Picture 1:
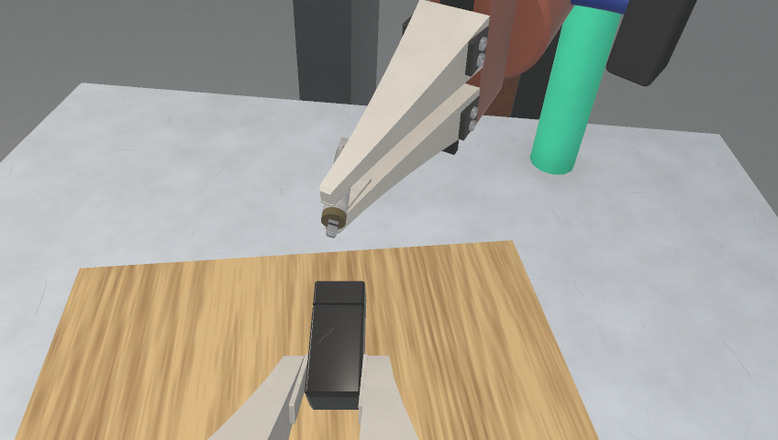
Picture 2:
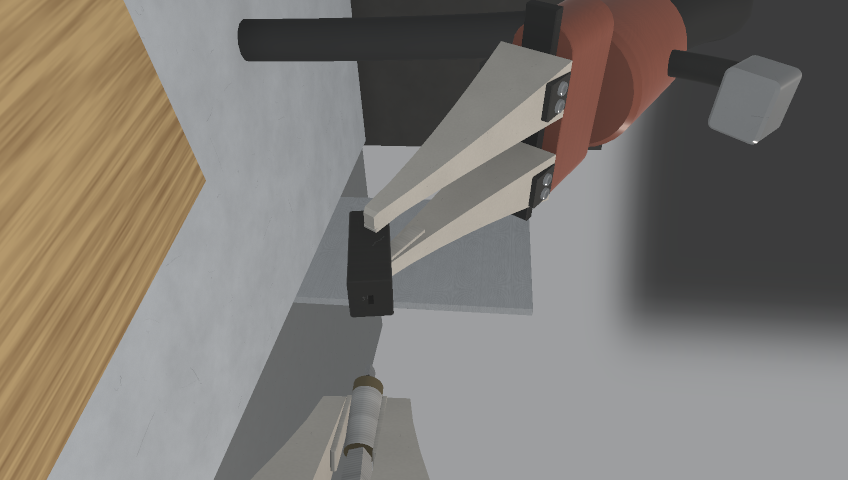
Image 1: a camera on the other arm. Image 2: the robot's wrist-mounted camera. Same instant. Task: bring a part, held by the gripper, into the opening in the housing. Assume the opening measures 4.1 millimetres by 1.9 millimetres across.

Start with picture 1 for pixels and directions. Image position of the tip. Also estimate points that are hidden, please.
[330, 236]
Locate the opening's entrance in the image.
[341, 290]
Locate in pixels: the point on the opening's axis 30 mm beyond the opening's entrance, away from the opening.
[345, 219]
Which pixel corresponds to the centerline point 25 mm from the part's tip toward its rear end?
[338, 188]
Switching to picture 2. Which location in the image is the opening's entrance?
[370, 299]
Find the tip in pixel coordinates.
[370, 366]
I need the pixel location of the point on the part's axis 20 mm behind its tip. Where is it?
[363, 424]
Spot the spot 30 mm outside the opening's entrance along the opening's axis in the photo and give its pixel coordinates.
[371, 376]
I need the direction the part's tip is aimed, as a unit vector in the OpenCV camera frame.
[0.02, -0.61, 0.79]
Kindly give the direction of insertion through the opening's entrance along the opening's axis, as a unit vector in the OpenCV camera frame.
[-0.07, -0.64, 0.76]
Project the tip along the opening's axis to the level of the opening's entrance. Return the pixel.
[370, 310]
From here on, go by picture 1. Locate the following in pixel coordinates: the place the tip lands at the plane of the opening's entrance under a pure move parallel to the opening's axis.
[326, 291]
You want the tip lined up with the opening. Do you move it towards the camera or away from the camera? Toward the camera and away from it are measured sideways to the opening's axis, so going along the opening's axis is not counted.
Towards
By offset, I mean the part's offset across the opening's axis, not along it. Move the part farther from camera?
No
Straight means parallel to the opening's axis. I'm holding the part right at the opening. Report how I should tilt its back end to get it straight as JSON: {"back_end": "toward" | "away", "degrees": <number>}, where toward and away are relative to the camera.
{"back_end": "toward", "degrees": 5}
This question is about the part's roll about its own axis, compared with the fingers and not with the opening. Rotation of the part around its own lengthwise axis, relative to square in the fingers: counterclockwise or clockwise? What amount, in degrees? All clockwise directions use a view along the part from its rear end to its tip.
22° counterclockwise
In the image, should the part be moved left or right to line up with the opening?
Right
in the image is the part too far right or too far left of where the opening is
too far left
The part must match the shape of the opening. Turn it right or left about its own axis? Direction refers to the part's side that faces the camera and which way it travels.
Left
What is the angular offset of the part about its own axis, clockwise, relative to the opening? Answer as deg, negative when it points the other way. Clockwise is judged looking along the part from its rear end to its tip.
-22
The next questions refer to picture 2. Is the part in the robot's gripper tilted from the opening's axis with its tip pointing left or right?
Right
